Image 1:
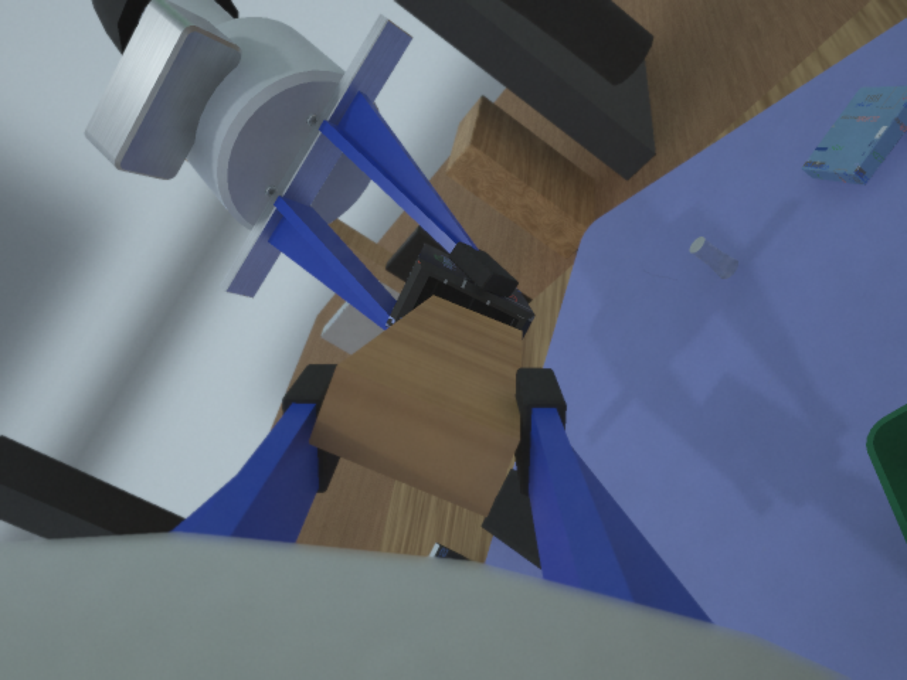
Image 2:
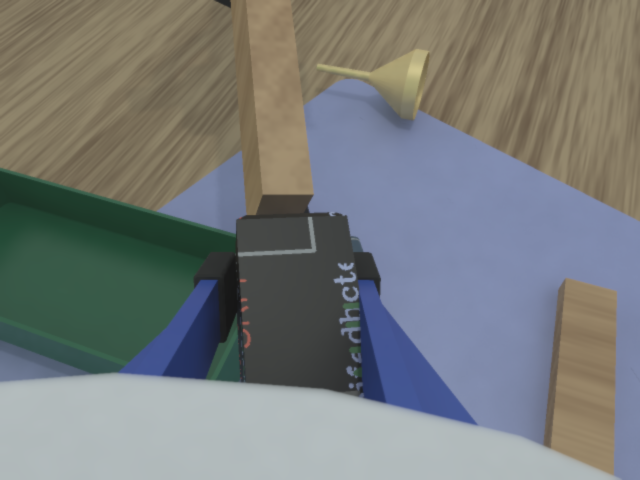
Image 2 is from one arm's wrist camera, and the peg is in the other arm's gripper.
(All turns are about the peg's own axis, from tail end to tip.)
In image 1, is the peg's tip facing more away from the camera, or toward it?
away
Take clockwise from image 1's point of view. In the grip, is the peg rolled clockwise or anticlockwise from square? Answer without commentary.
clockwise
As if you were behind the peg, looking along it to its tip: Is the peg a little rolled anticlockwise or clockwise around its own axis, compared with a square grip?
clockwise
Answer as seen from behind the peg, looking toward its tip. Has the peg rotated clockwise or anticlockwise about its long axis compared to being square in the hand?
clockwise
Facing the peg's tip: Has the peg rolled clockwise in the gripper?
no
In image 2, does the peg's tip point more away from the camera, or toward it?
toward
